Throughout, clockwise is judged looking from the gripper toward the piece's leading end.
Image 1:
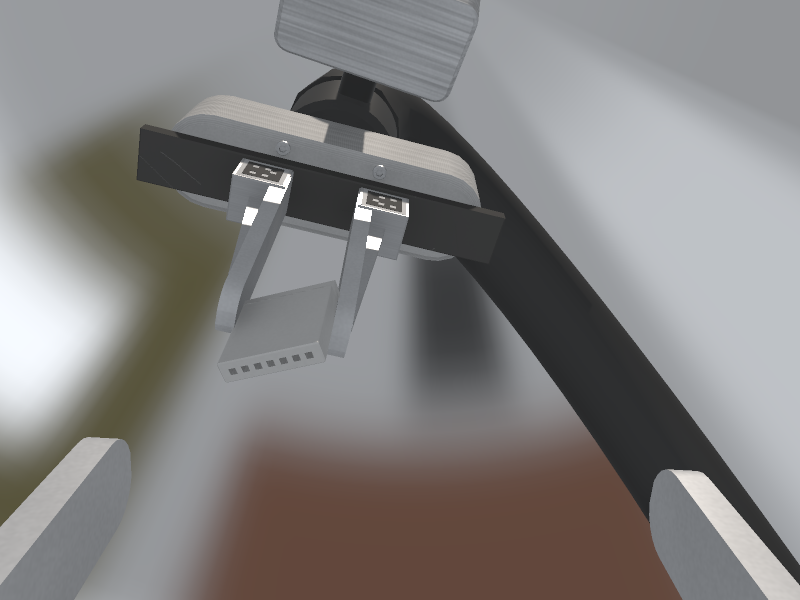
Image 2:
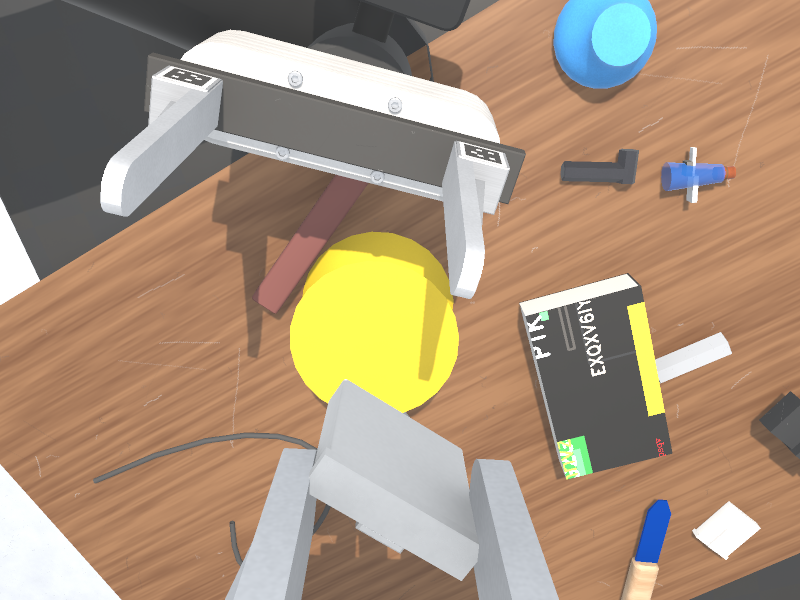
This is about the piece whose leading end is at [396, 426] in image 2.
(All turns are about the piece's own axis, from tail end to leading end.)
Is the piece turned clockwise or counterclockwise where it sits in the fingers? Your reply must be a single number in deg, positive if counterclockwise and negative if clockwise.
-30

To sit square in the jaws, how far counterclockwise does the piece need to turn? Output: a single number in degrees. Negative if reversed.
30
